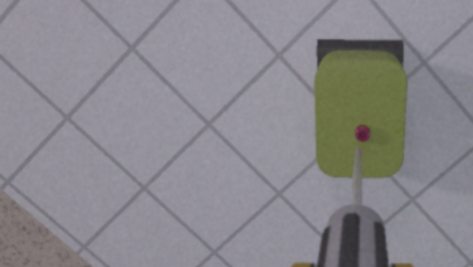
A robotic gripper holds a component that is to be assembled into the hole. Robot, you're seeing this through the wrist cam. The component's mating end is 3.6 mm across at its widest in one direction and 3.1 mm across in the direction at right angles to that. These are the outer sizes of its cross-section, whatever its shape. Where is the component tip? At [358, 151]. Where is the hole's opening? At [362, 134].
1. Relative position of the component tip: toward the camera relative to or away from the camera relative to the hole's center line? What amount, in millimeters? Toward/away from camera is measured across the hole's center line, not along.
Away, 4.9 mm
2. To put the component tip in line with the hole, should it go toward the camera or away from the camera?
Toward
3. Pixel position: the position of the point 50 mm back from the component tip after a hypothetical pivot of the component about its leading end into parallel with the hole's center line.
[359, 200]
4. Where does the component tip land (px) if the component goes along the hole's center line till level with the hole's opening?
[358, 145]
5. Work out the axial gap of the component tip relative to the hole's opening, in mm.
7.7 mm
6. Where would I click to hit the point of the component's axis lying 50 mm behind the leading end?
[356, 200]
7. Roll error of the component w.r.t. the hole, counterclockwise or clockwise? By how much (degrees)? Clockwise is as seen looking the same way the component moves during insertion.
Can't tell exactly from this view: somewhere between 29 degrees clockwise and 9 degrees counterclockwise. I'd look again from closer, or from another side.
